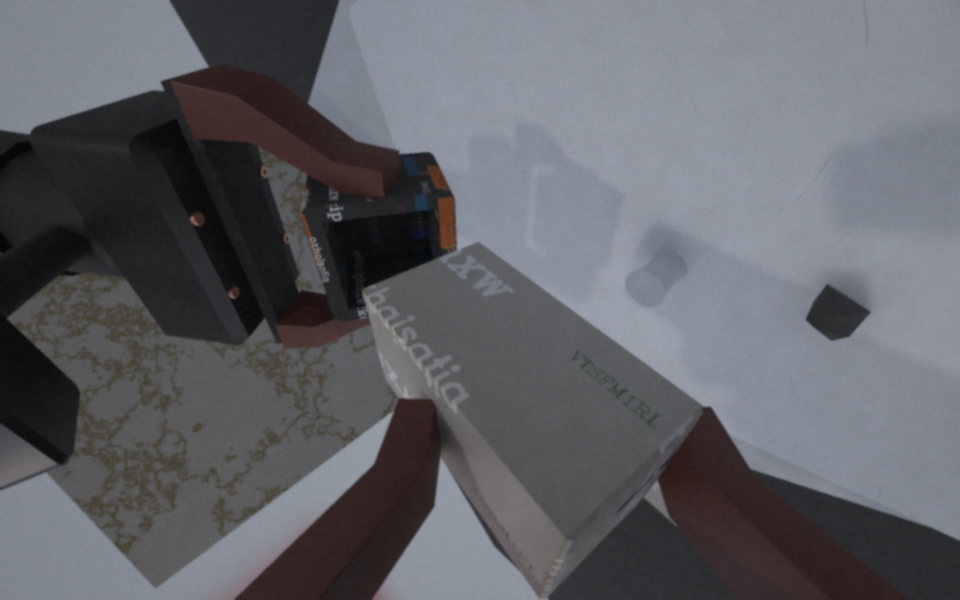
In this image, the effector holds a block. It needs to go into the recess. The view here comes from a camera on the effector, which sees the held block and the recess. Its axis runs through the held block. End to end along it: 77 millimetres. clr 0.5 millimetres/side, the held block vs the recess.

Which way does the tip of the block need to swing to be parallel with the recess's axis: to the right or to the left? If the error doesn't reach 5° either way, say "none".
right
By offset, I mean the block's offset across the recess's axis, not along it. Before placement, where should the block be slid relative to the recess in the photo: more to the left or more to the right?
It should be slid more to the left.
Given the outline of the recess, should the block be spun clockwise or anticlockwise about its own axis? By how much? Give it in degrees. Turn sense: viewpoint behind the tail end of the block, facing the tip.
clockwise, 1°
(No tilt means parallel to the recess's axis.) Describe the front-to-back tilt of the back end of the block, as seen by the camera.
Leaning away from the camera
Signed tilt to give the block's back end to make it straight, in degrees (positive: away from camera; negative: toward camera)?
-2°
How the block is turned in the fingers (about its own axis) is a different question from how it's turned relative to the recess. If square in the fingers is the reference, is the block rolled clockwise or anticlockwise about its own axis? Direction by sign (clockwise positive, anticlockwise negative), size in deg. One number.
0
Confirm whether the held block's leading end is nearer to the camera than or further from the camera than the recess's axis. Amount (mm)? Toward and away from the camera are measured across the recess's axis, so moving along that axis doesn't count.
0 mm
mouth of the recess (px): x=390, y=262
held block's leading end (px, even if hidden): x=428, y=311
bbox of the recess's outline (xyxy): [322, 208, 444, 309]
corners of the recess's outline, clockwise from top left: x=322, y=222, x=438, y=208, x=444, y=293, x=348, y=309
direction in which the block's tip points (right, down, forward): [-0.60, -0.53, 0.60]
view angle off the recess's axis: 34°
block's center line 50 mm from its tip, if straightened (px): x=464, y=448
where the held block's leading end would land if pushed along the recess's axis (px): x=415, y=256
